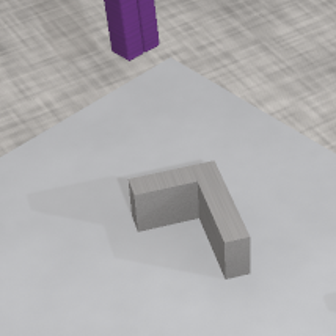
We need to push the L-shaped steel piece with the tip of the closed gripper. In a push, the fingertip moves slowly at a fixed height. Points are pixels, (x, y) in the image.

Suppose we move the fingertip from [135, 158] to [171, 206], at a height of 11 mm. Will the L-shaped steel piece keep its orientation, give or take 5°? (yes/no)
no
